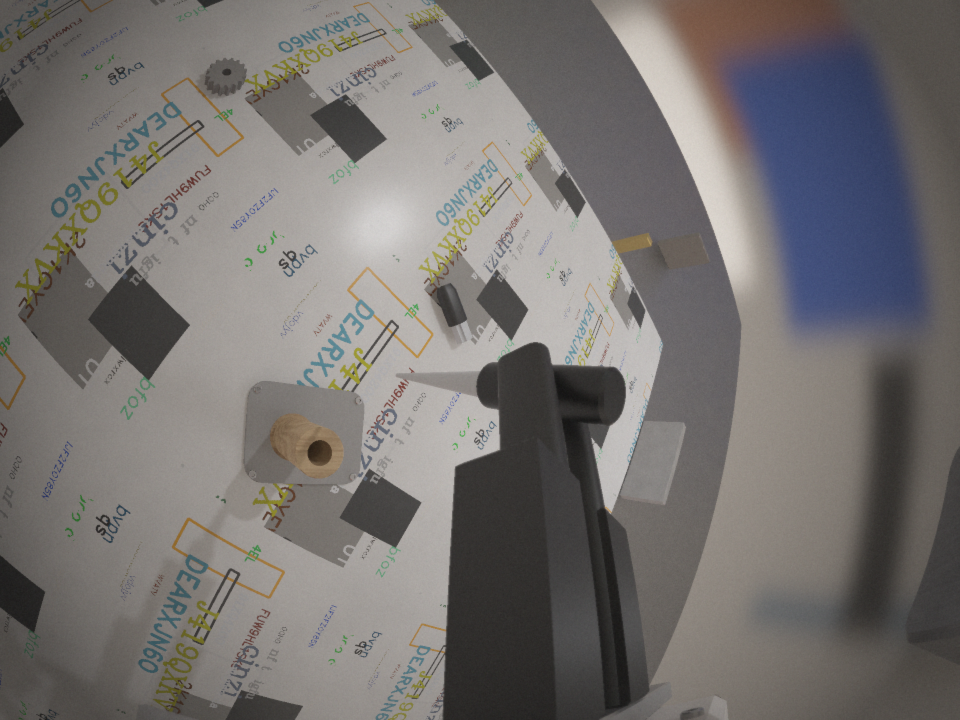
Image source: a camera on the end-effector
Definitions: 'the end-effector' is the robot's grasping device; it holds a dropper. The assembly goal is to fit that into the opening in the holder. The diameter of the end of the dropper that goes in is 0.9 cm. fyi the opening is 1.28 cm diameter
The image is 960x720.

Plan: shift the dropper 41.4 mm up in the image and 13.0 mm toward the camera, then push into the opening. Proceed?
Not yet. That move goes the wrong way. Tilt the dropper's back end 3.3 deg up in the image and 3.0 deg toward the camera, pivoting on its tip. Shift the dropper 41.4 mm down in the image and 13.0 mm toward the camera. Then guide it straight in.
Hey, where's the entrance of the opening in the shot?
(319, 453)
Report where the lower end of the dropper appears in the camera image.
(397, 375)
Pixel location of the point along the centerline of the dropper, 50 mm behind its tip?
(480, 384)
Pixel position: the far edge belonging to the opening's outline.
(331, 455)
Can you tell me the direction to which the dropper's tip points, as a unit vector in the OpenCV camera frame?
[-0.69, -0.02, 0.72]
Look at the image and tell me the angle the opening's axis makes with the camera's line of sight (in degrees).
20.1 deg
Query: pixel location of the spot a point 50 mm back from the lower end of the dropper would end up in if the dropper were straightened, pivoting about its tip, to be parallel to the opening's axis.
(476, 373)
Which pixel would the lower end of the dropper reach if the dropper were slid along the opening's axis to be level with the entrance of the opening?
(360, 376)
